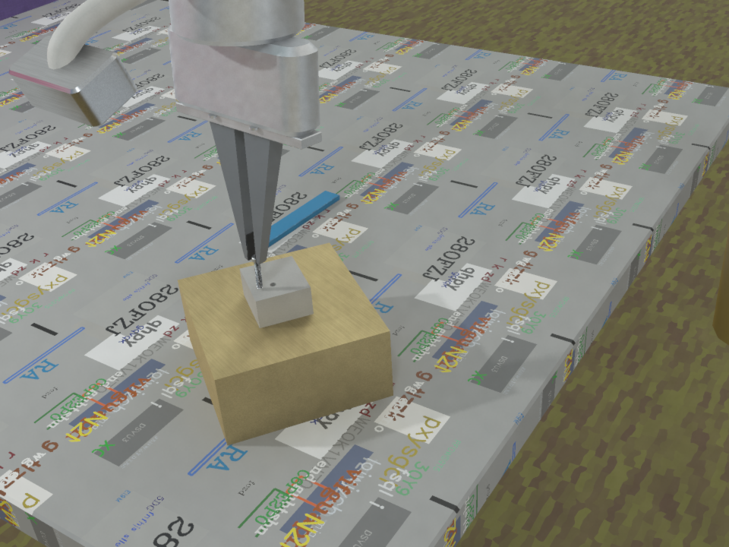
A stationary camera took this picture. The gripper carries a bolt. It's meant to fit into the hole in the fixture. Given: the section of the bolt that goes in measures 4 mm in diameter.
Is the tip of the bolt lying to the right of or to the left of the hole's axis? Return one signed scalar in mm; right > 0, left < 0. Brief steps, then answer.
Tip at [259, 287], hole at [273, 284]
Gap along the axis ≈ 1.8 mm
Pushed straight in, it lands at [260, 289]
Its miss has a component of 13.4 px left
Scale that way ≈ 1.55 px/mm
Offset = 13.4 / 1.55 = 8.6 mm
Answer: -8.6

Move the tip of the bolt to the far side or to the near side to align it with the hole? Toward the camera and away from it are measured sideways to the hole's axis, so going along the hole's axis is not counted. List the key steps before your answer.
Tip at [259, 287], hole at [273, 284]
Gap along the axis ≈ 1.8 mm
Pushed straight in, it lands at [260, 289]
Its miss has a component of 3.1 px to the near side
Scale that way ≈ 0.85 px/mm
Offset = 3.1 / 0.85 = 3.6 mm
Answer: Far side
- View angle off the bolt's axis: 55 degrees
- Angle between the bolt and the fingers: 6 degrees
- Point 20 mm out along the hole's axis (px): [269, 258]
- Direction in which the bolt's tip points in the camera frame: [0.02, 0.82, 0.57]
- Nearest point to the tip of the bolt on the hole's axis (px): [272, 282]
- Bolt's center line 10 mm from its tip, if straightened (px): [257, 274]
